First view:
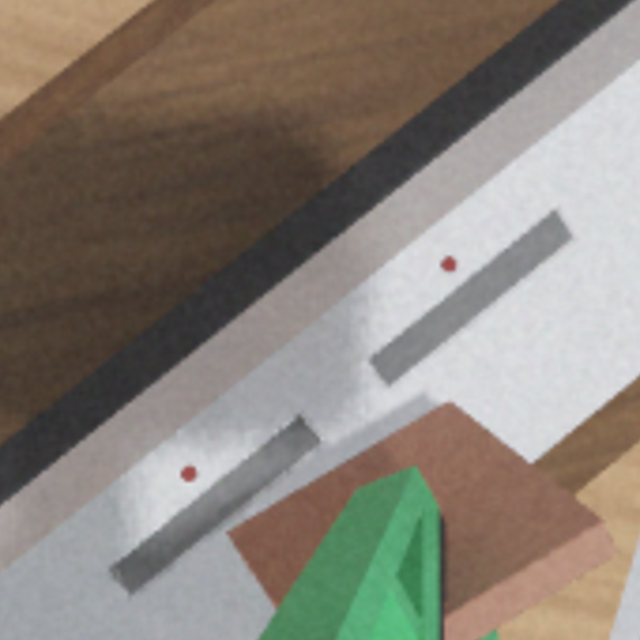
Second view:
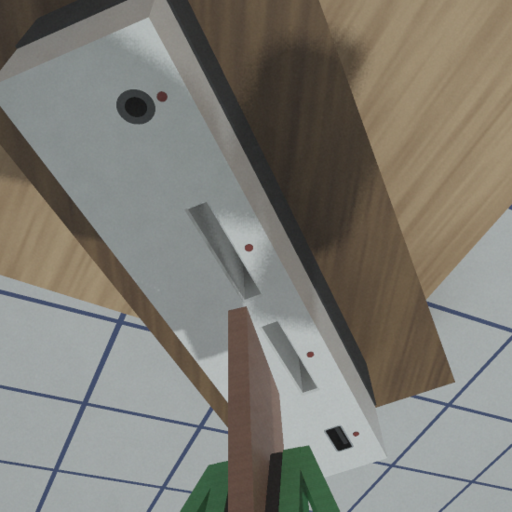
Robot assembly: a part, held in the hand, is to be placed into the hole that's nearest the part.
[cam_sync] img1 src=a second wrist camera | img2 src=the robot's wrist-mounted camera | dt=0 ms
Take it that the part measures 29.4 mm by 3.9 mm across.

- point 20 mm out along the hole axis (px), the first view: (254,560)
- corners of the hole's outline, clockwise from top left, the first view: (108,571), (302,415), (323,442), (131,597)
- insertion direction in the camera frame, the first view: [-0.34, -0.30, 0.89]
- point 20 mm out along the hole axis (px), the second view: (226,316)
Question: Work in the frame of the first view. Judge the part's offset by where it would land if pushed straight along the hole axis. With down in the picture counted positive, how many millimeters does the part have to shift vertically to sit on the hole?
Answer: 8 mm
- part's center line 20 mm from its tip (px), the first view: (398,534)
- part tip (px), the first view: (346,478)
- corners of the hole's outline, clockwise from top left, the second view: (187,210), (206,203), (261,295), (244,301)
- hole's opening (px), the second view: (226,255)
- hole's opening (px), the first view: (216,506)
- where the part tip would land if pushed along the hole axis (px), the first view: (303,432)
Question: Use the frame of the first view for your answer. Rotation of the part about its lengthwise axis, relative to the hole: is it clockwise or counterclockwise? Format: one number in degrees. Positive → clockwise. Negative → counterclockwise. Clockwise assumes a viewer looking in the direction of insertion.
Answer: 9
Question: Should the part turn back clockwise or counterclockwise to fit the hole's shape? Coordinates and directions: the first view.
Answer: counterclockwise
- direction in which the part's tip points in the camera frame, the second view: [-0.10, -0.60, 0.80]
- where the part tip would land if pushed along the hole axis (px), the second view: (252,294)
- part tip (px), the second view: (255,354)
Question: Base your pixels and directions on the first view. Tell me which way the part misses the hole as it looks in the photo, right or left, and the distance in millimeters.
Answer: Right, 11 millimeters
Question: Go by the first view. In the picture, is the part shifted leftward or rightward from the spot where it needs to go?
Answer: It's shifted rightward.
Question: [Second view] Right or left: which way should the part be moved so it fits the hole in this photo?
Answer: left
